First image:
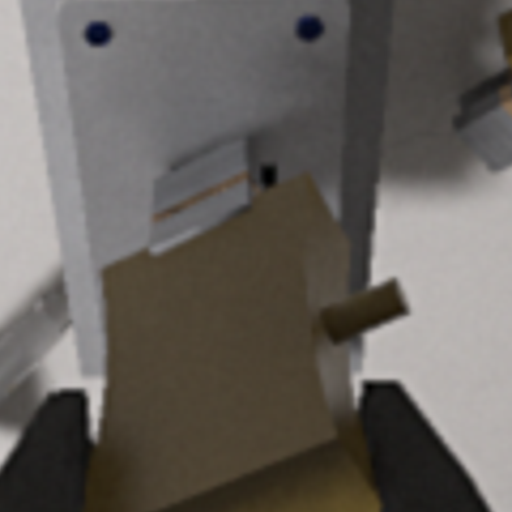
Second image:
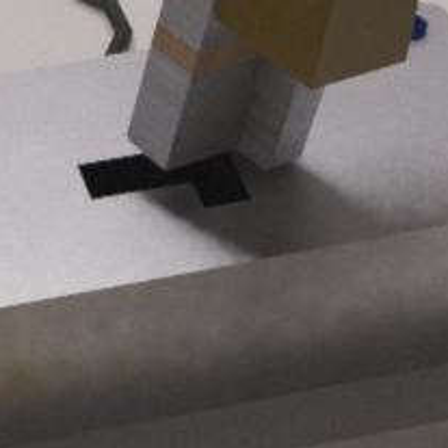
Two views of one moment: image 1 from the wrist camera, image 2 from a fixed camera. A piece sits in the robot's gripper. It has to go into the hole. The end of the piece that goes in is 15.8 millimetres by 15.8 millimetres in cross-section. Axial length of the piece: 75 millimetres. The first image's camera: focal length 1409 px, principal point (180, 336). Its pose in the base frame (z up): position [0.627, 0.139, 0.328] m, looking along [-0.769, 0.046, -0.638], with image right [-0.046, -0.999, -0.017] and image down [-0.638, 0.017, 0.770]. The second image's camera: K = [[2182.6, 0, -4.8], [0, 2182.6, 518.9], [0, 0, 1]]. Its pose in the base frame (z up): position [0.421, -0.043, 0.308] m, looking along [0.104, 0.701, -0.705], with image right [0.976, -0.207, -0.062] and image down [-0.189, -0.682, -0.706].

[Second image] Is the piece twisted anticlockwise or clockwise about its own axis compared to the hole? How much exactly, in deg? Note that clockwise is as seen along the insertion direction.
Anticlockwise, 27°
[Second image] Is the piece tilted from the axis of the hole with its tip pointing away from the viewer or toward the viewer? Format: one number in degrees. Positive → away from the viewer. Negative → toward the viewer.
-4
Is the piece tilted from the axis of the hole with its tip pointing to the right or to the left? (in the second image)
Left
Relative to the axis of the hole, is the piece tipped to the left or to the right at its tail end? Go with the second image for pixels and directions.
Right
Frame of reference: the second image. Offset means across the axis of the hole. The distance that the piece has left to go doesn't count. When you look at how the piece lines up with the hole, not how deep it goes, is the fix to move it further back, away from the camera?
No
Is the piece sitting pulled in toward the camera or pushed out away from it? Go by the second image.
Pushed out away from the camera, 1.4 mm.
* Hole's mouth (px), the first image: (225, 203)
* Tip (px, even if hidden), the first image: (224, 194)
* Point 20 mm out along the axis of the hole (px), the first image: (226, 298)
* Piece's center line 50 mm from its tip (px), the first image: (225, 394)
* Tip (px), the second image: (197, 139)
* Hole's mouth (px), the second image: (157, 169)
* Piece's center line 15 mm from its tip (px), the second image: (234, 15)
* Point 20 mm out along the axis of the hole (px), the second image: (155, 5)
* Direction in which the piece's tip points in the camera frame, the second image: [-0.19, 0.73, 0.66]
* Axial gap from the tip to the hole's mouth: 2.7 mm
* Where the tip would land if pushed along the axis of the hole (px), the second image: (197, 160)
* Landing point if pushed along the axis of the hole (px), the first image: (224, 182)
